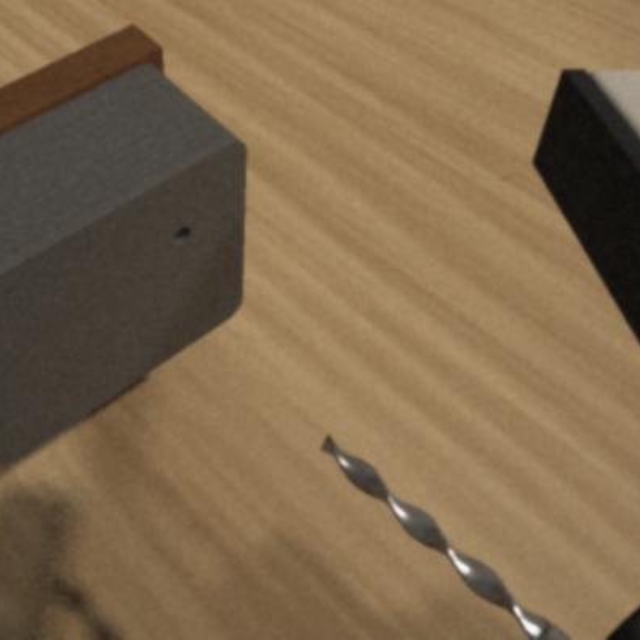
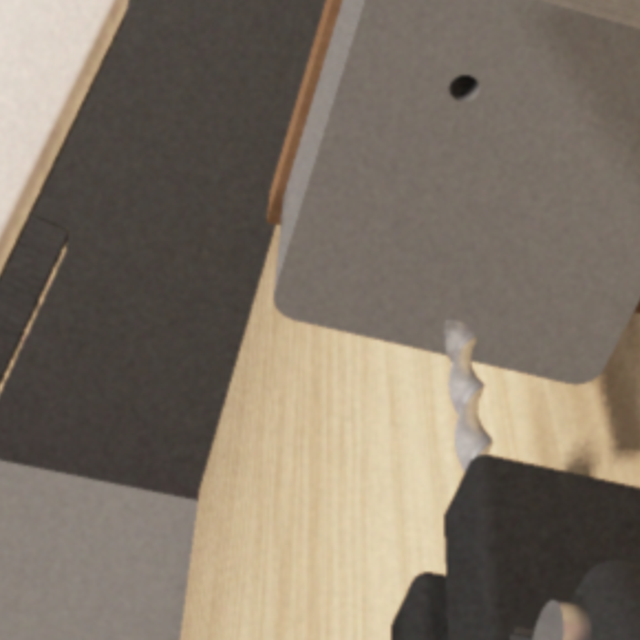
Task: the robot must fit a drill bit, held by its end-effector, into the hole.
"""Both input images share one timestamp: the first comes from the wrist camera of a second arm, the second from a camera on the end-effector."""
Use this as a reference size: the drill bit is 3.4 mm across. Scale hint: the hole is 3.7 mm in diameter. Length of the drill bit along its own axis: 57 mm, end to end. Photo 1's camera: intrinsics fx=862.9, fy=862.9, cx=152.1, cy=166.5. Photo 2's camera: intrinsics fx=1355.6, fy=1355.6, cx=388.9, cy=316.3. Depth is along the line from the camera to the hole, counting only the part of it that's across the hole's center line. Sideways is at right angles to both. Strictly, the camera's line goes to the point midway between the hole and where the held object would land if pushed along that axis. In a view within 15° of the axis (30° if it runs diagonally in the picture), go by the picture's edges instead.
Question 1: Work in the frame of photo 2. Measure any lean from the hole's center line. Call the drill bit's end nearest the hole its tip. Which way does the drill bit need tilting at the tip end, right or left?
Right

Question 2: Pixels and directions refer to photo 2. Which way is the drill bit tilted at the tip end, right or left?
Left

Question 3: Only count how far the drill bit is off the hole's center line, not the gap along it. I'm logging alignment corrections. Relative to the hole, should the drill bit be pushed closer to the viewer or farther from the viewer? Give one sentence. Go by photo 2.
It should be pushed closer to the viewer.

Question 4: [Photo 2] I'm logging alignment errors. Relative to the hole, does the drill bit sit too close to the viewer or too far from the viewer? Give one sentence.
It sits too far from the viewer.

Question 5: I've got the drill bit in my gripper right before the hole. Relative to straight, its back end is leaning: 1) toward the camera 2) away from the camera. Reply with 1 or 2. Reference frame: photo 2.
1

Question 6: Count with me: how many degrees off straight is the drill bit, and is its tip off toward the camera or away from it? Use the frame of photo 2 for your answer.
6 degrees, away from the camera.
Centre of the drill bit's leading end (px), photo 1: [325, 442]
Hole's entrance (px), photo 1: [181, 236]
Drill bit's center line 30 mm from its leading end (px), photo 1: [534, 625]
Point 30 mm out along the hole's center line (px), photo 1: [310, 367]
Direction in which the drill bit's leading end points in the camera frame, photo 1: [-0.67, -0.50, 0.55]
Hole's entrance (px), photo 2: [464, 88]
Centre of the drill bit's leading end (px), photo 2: [459, 328]
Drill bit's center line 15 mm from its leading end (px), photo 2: [470, 416]
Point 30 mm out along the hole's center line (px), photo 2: [478, 227]
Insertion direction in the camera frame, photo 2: [-0.01, -0.61, 0.79]
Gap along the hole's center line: 39.6 mm
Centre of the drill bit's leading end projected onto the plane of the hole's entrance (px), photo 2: [444, 130]
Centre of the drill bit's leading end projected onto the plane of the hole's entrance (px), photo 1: [149, 253]

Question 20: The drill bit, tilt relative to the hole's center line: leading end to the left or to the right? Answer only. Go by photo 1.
Left

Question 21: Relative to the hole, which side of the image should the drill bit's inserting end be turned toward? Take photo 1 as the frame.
Right

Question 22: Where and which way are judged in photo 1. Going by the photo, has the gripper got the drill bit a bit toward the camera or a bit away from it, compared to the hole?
A bit toward the camera, 2.9 mm.

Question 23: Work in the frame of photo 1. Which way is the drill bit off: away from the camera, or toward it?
toward
